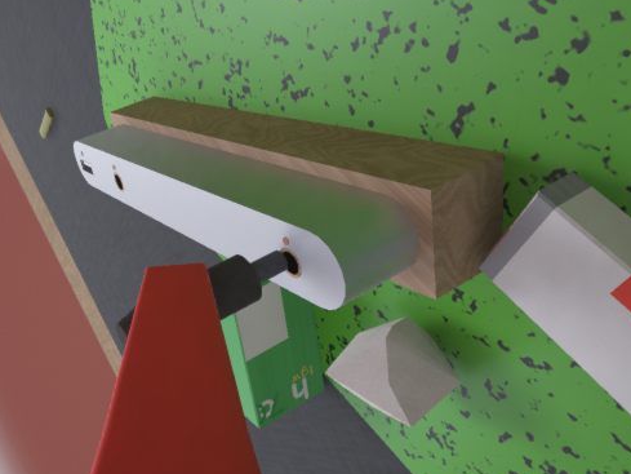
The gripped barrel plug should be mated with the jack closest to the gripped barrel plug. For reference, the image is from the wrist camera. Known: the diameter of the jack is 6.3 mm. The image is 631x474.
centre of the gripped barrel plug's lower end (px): [283, 259]
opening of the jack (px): [290, 262]
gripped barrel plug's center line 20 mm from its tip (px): [215, 293]
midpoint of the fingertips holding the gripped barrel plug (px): [181, 303]
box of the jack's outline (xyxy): [282, 250, 298, 274]
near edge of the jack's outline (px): [296, 259]
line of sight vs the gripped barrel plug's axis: 61°
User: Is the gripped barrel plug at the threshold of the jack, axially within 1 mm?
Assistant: yes
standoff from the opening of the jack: 0.0 cm
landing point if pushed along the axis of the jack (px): [283, 258]
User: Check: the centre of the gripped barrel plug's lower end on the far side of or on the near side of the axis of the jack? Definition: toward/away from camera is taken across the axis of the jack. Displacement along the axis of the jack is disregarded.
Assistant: far side
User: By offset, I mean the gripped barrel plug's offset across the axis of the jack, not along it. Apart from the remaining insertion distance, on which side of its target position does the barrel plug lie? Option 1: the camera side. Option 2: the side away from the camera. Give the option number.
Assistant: 2
